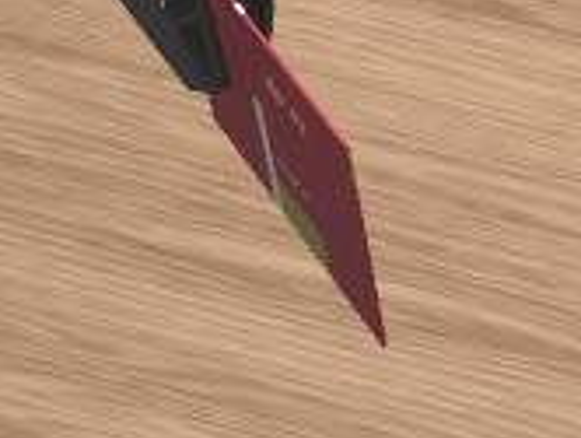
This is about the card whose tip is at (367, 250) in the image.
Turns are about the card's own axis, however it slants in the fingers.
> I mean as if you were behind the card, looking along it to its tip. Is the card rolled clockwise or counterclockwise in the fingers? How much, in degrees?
Clockwise, 8 degrees
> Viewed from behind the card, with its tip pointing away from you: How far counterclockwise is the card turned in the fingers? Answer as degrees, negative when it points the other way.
-8
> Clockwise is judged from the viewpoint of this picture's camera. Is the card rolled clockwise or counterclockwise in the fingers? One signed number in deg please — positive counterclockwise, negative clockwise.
8
